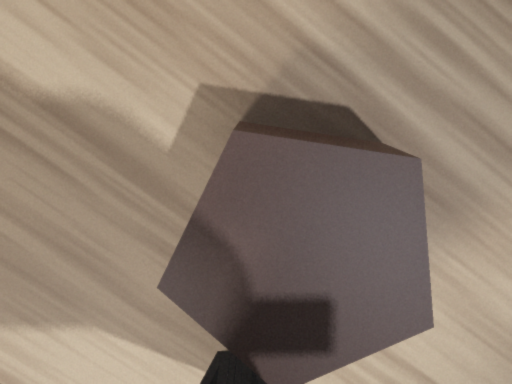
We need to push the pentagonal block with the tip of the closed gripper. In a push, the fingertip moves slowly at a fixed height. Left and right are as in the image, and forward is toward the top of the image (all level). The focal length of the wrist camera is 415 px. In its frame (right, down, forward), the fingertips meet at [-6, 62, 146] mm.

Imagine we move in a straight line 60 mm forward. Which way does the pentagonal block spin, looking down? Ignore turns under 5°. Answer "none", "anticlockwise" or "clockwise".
clockwise

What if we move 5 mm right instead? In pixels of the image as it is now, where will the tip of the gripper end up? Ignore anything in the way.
[251, 369]

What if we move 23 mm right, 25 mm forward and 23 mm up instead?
[313, 346]
